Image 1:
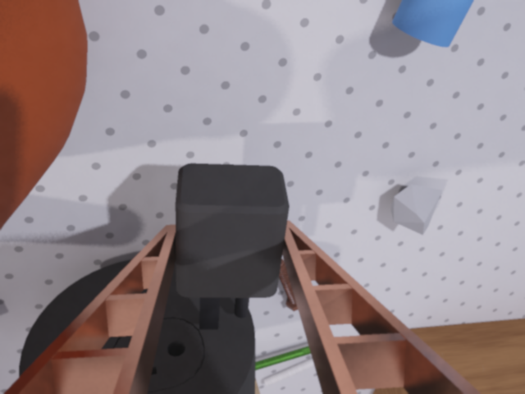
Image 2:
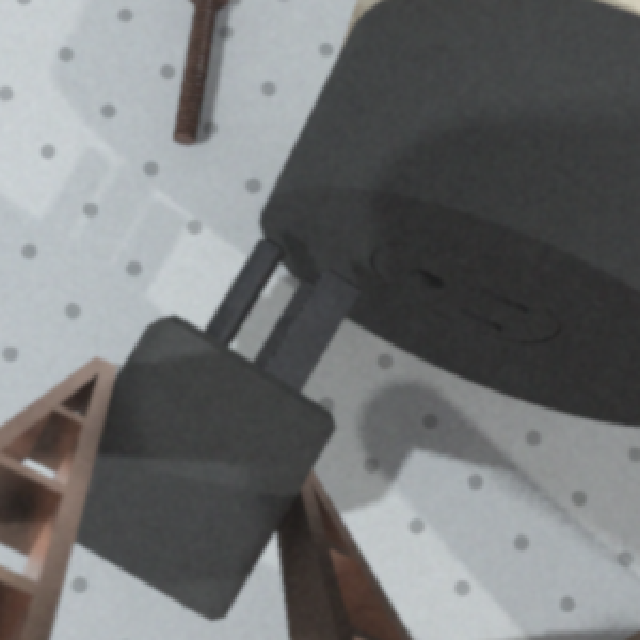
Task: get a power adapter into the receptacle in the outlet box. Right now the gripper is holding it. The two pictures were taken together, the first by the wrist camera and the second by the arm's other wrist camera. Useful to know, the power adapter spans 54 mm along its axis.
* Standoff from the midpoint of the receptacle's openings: 4.4 mm
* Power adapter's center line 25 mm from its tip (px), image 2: [222, 401]
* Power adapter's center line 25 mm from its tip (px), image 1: [227, 259]
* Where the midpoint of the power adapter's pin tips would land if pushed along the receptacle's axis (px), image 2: [316, 240]

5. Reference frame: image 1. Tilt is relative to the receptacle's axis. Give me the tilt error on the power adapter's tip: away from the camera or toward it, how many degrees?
Toward the camera, 2°

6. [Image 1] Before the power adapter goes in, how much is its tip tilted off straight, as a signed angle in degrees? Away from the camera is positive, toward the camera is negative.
-2°
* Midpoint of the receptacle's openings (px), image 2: [462, 295]
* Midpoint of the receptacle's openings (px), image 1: [158, 352]
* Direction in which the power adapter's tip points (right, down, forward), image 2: [0.51, -0.85, 0.11]
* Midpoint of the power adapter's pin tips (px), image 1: [223, 313]
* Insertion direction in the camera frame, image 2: [0.43, -0.89, 0.14]
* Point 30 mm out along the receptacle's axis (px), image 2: [380, 474]

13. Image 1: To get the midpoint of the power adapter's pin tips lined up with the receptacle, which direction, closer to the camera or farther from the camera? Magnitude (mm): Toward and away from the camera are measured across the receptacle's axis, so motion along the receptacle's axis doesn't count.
8.1 mm closer

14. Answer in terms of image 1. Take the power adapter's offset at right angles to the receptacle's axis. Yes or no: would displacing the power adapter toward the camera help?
Yes
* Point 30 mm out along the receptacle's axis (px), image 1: [146, 292]
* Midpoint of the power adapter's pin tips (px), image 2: [304, 265]

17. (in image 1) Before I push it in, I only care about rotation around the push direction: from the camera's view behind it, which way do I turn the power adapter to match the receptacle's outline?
Counterclockwise

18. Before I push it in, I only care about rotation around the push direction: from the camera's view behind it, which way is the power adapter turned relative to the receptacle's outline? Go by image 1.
Clockwise
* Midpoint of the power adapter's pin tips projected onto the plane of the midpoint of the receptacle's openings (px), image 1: [224, 321]

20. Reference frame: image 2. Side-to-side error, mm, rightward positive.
-23.9 mm

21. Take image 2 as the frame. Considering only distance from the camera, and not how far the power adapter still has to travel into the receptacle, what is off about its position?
It is too far from the camera

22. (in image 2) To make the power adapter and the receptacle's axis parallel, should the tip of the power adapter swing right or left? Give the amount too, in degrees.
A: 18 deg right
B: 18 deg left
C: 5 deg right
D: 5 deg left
D

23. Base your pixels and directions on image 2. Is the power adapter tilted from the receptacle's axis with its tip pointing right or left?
Right
